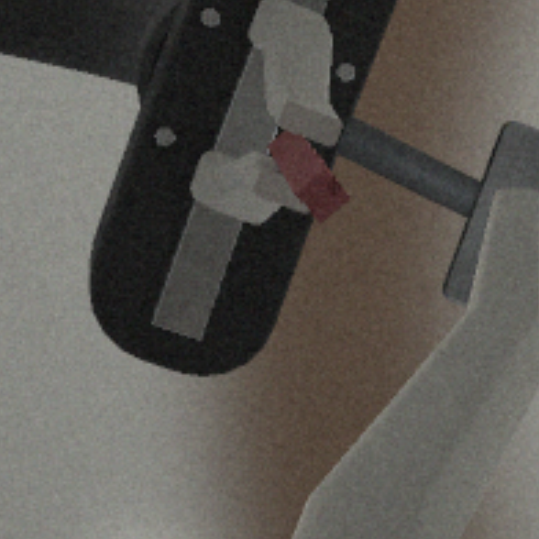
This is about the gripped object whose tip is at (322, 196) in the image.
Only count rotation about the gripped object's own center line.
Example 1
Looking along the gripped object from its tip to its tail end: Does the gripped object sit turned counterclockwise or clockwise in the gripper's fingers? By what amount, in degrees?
clockwise, 29 degrees

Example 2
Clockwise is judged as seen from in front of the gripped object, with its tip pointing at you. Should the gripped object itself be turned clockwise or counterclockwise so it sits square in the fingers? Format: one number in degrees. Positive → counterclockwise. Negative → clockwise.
29

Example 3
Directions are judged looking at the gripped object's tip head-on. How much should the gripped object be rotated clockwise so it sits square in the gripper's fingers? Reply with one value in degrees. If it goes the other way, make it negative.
-29
